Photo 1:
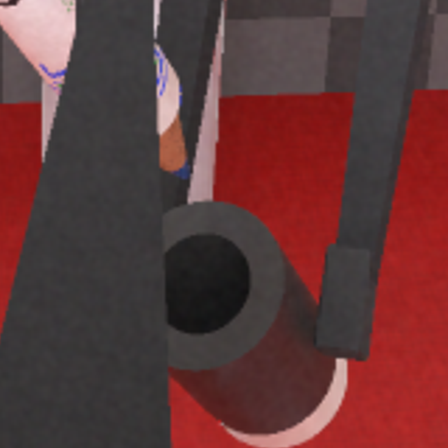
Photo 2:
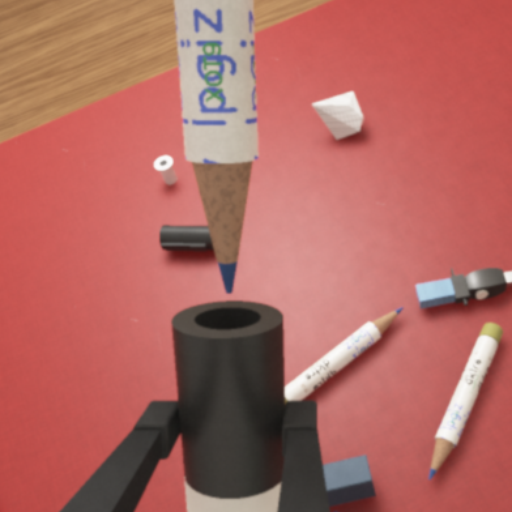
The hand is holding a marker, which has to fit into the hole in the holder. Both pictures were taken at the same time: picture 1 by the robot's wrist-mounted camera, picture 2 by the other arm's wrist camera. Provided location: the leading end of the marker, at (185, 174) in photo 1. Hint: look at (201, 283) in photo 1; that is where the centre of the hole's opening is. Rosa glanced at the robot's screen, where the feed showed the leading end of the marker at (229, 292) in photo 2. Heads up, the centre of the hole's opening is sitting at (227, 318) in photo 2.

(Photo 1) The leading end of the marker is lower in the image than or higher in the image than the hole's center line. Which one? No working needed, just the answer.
Higher
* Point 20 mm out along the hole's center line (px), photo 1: (160, 234)
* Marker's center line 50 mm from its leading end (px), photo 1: (64, 10)
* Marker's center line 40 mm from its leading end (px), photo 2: (217, 70)
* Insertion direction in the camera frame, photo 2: [0.00, 0.93, 0.38]
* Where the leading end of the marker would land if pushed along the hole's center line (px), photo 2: (231, 338)
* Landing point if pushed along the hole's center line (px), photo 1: (202, 199)
